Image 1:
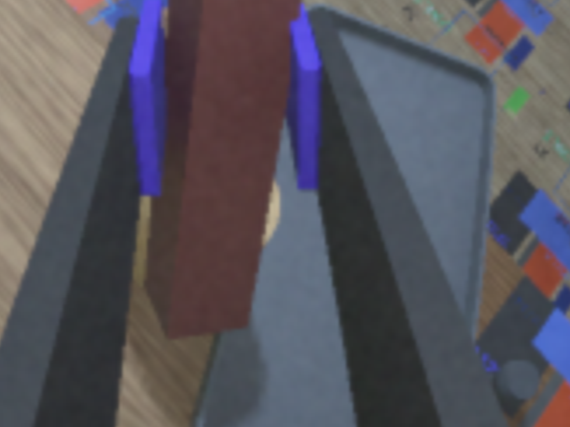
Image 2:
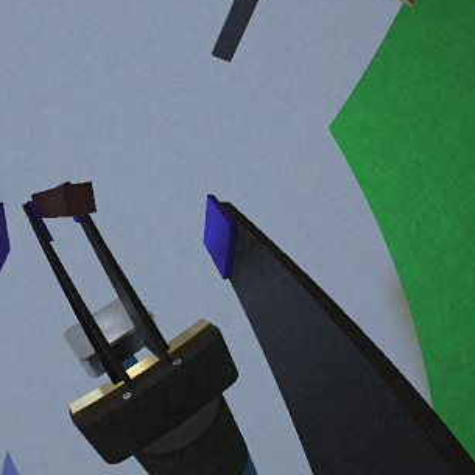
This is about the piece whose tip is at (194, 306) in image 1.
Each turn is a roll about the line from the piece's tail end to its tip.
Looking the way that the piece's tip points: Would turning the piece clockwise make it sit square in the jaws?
Yes
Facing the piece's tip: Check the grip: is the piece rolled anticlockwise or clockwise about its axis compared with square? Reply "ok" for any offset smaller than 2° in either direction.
Clockwise
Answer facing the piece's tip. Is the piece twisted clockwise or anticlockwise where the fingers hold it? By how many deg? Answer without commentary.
Clockwise, 20°
